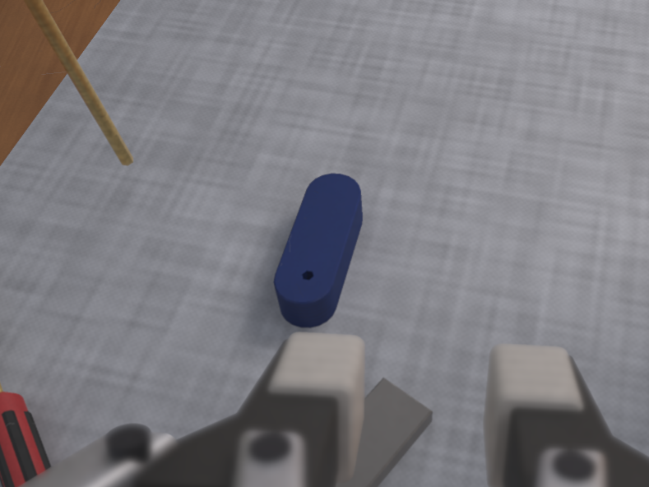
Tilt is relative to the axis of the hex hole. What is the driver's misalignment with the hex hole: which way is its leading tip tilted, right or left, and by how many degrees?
Right, 7 degrees
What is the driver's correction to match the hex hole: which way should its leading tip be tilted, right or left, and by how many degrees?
Left, 7 degrees
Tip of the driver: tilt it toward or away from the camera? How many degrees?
Away, 4°
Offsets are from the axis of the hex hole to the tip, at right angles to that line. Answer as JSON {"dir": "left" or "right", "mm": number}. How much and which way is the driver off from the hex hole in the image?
{"dir": "left", "mm": 39.7}
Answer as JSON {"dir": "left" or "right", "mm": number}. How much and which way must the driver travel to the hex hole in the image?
{"dir": "right", "mm": 39.7}
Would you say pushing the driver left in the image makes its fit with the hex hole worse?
Yes
